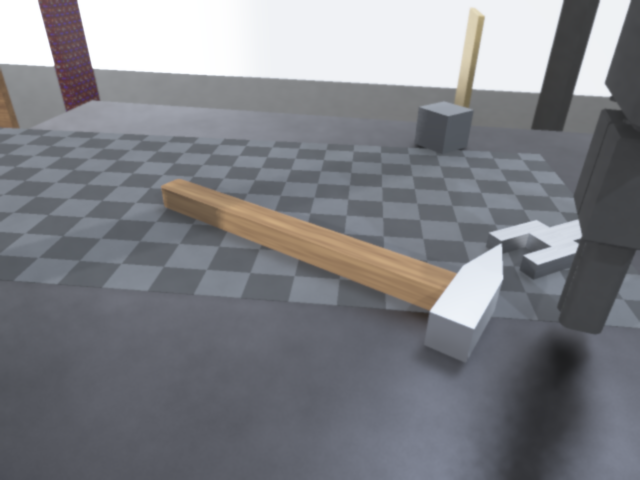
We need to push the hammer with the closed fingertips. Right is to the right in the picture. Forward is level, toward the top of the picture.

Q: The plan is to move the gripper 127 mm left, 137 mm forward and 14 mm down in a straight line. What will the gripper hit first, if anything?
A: The hammer
